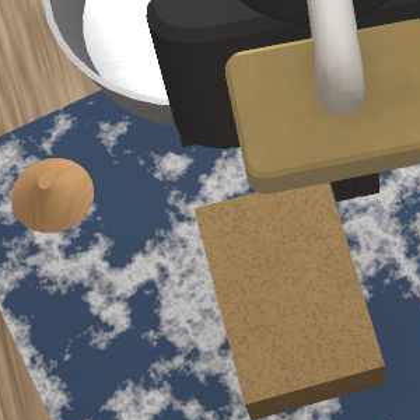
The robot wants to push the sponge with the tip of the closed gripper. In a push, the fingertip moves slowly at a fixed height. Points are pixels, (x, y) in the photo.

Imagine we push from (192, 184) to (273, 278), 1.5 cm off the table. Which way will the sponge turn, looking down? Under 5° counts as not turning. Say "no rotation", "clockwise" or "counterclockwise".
no rotation
